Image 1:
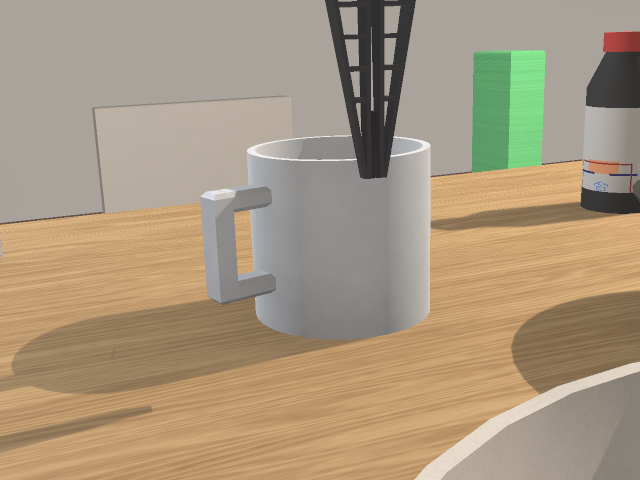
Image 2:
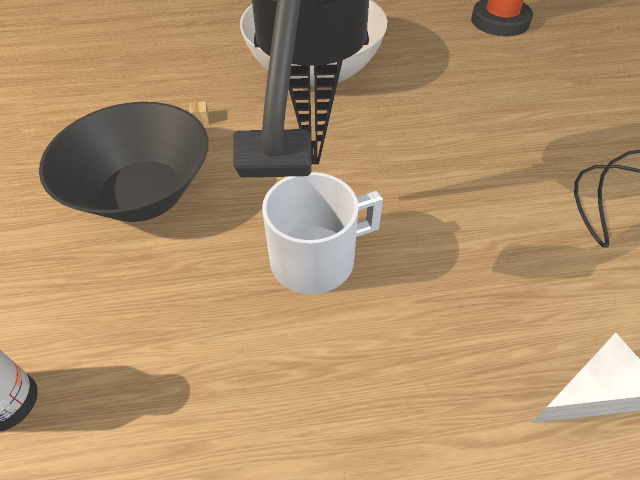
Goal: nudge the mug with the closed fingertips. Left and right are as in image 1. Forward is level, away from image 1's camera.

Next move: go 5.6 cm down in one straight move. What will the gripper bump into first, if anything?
Nothing
